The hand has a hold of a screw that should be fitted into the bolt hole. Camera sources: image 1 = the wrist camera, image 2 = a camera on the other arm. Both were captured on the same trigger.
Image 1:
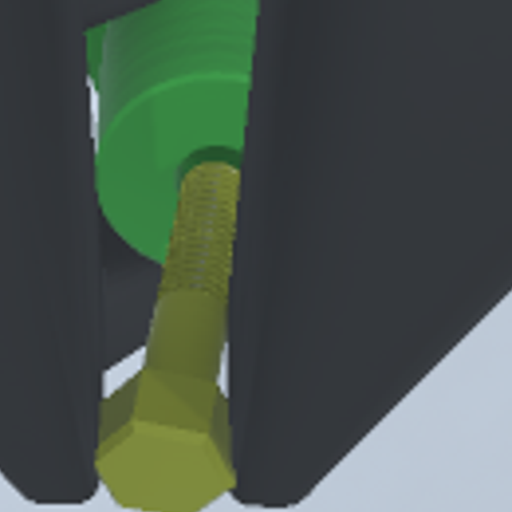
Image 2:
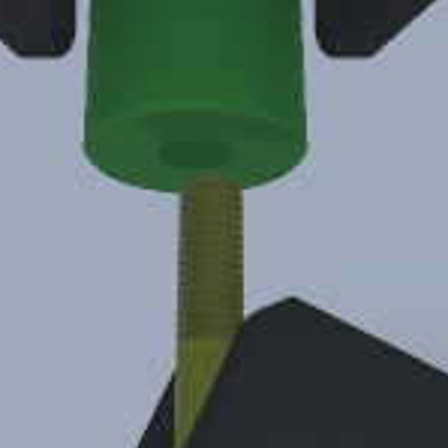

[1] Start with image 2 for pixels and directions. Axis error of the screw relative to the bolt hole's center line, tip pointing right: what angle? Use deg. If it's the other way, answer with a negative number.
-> 1
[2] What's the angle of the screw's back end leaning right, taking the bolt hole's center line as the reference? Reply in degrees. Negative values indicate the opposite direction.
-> -1
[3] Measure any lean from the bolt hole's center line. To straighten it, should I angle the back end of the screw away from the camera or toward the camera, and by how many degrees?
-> Away from the camera, 9 degrees
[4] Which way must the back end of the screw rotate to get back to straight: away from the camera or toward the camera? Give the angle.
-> Away from the camera, 9°
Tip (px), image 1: (216, 189)
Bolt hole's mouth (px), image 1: (216, 181)
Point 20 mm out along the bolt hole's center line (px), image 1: (220, 365)
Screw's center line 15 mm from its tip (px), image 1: (187, 337)
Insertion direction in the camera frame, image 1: [-0.02, -0.68, 0.73]
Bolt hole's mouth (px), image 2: (195, 154)
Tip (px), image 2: (210, 190)
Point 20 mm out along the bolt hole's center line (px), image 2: (195, 419)
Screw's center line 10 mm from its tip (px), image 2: (210, 311)
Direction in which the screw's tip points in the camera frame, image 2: [0.01, -0.78, 0.62]
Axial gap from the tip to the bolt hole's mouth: 0.28 cm
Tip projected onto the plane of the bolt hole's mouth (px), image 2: (210, 156)
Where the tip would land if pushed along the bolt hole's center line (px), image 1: (216, 166)
